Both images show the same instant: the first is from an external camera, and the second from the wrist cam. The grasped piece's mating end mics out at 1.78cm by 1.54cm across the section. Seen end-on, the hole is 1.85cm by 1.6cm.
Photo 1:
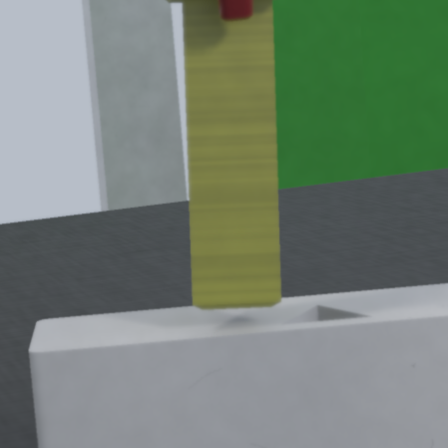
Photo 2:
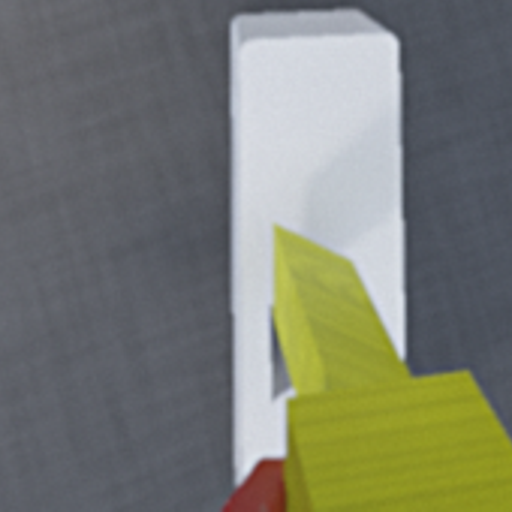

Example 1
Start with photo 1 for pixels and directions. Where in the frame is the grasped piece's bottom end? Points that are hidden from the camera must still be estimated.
[235, 305]
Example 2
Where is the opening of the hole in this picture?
[323, 315]
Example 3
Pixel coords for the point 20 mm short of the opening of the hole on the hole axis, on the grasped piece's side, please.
[316, 218]
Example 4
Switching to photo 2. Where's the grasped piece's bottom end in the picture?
[298, 263]
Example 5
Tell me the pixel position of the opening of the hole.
[297, 350]
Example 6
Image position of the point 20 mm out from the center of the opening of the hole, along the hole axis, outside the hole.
[310, 406]
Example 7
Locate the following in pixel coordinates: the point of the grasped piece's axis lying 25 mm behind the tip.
[323, 328]
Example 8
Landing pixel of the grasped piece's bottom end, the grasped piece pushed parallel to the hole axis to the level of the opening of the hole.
[296, 256]
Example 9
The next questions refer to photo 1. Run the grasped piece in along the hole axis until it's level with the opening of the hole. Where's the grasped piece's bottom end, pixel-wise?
[236, 322]
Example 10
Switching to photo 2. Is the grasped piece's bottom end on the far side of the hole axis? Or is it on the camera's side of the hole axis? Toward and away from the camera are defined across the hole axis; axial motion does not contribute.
Camera's side
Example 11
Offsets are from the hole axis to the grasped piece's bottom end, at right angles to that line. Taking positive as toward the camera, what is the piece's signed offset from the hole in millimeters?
+17.3 mm
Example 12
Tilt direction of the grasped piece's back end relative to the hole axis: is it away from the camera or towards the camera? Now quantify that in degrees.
3° away
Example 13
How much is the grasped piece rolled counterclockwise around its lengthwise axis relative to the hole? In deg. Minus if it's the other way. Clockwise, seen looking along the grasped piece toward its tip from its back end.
0
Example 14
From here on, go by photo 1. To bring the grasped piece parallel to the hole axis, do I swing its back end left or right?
Left
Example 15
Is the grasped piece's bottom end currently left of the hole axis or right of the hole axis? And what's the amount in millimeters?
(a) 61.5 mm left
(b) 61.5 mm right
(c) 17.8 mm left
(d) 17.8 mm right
c
